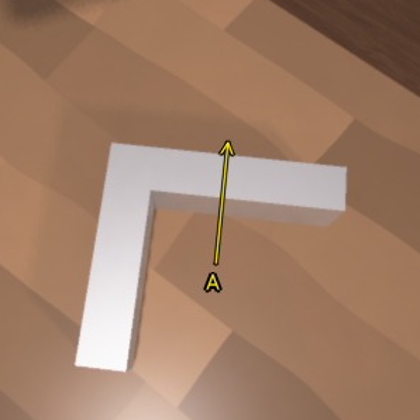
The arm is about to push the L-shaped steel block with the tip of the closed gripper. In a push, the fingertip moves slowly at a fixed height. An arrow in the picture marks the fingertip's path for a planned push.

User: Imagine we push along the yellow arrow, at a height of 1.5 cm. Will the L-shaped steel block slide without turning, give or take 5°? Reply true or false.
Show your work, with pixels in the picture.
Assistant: The push goes from (216, 263) to (227, 142).
In the picture, it goes mostly up.
The center of mass is at (180, 224).
The push's line passes right of the center of mass.
Pushing up, right of the center of mass, turns it counterclockwise.
Answer: false
